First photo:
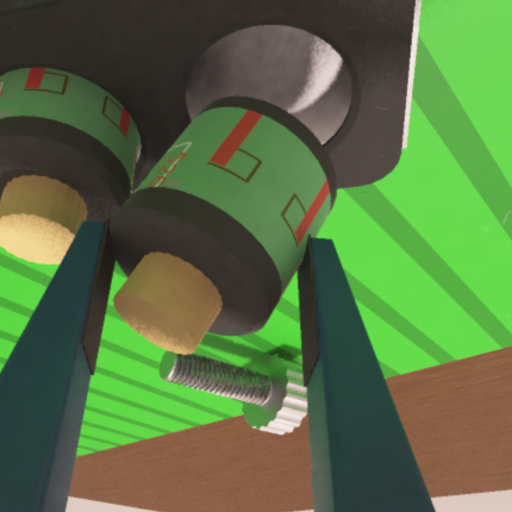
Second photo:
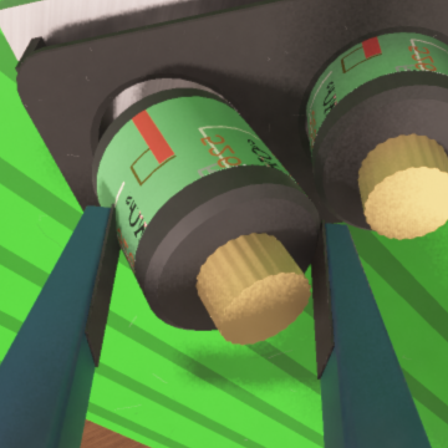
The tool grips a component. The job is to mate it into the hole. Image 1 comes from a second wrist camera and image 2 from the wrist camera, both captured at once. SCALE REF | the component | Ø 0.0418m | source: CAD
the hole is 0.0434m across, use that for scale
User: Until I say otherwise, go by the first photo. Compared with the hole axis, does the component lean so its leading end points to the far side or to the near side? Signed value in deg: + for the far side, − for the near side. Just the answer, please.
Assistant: 2

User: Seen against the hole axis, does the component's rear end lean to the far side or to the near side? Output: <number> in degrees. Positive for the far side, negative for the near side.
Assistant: -2

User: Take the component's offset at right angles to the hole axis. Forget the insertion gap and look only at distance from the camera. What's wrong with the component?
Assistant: Too far from the camera.

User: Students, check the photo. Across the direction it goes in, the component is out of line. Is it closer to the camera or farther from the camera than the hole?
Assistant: Farther

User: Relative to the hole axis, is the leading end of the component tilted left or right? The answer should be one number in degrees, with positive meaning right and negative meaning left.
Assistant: 26
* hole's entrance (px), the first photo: (268, 108)
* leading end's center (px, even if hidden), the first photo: (264, 164)
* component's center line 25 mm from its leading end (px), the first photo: (218, 231)
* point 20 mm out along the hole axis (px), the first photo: (268, 165)
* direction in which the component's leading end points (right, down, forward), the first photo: [0.47, -0.77, 0.43]
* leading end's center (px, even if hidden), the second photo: (170, 162)
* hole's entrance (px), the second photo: (175, 154)
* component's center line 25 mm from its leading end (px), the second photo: (209, 222)
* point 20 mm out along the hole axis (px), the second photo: (168, 200)
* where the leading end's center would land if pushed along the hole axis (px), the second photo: (175, 132)
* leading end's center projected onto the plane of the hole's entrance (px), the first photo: (265, 129)

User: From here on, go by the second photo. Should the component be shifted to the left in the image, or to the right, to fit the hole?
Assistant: It should be shifted to the right.

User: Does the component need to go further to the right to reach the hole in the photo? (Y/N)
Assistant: Y
